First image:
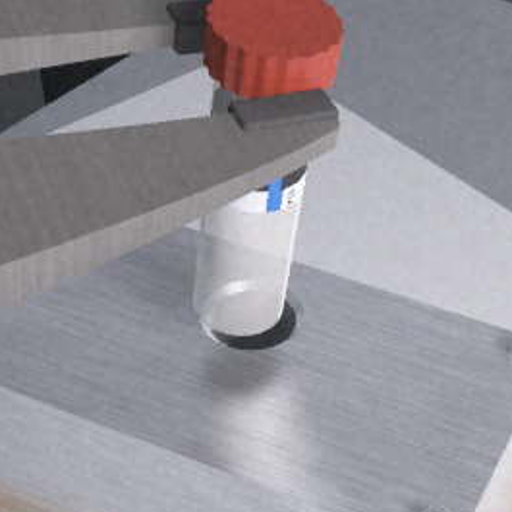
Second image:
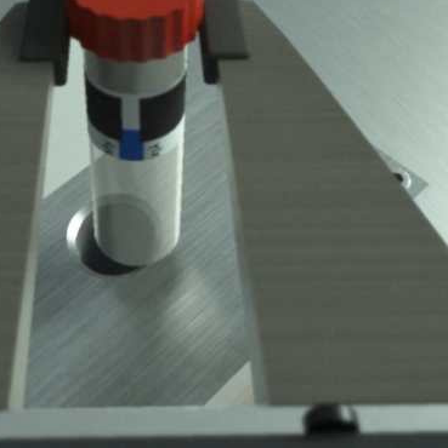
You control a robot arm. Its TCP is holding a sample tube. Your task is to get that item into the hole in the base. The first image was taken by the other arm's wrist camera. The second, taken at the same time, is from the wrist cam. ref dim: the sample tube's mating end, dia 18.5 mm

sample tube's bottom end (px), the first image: [237, 306]
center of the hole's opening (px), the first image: [251, 314]
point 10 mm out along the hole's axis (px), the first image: [250, 278]
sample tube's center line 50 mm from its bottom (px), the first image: [263, 108]
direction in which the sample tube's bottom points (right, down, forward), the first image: [-0.15, 0.69, 0.71]
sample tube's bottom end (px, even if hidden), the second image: [136, 232]
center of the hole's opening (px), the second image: [114, 234]
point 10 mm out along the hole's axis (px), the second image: [109, 210]
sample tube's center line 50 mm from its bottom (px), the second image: [135, 60]
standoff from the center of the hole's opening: 9.2 mm
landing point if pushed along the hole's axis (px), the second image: [141, 253]
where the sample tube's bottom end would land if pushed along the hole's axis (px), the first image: [238, 338]
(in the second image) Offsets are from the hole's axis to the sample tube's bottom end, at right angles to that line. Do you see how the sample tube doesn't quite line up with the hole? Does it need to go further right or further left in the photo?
It needs to go further left.
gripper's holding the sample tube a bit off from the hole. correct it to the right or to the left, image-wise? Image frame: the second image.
to the left
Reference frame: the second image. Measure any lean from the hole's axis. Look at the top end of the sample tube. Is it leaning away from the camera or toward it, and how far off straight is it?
Away from the camera, 4 degrees
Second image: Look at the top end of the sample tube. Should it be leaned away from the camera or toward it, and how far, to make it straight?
Toward the camera, 4 degrees
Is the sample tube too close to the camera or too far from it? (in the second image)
Too close
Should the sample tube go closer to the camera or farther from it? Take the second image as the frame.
Farther
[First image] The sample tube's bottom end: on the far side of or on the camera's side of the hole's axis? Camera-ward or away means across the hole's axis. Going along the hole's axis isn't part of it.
camera's side
